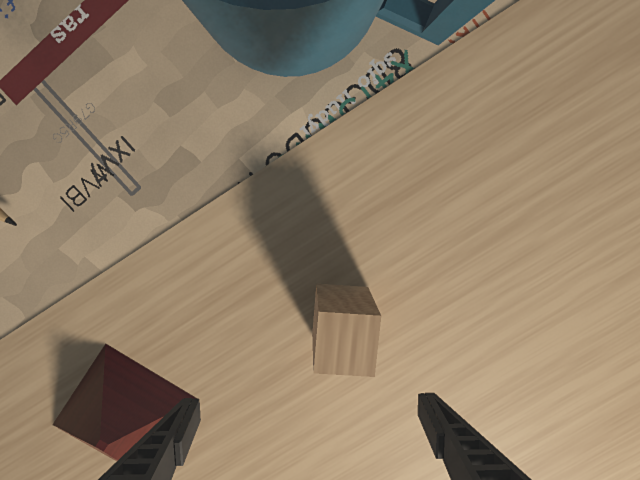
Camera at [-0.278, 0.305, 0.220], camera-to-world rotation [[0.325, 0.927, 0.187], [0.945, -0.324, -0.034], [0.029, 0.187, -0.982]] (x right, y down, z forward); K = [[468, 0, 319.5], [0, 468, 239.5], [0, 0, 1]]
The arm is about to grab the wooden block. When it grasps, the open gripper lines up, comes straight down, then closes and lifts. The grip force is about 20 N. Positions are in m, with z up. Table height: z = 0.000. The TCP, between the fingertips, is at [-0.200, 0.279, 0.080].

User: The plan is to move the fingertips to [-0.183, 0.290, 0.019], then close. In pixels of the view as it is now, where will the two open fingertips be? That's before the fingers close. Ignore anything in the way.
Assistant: [265, 362] and [419, 359]

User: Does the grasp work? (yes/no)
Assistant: no

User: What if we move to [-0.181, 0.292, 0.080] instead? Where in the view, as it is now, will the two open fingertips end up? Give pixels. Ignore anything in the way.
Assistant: [257, 446] and [469, 441]

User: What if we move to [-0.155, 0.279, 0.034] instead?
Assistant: [261, 441] and [422, 437]

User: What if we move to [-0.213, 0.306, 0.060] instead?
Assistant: [269, 326] and [464, 322]
